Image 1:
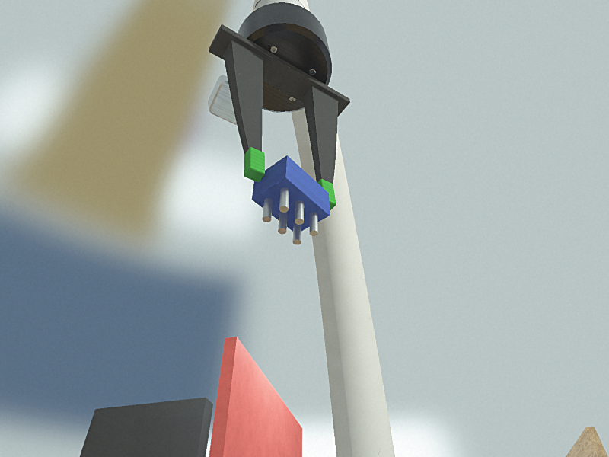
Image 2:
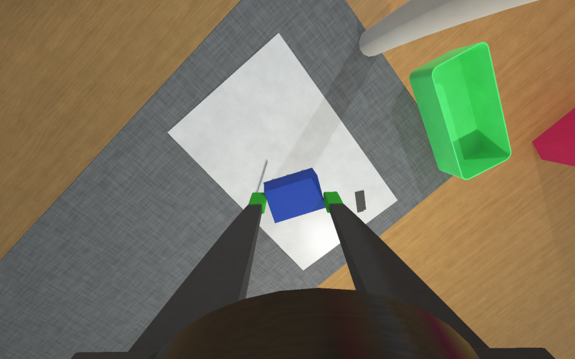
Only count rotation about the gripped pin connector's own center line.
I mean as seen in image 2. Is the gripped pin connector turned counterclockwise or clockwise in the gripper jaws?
Counterclockwise
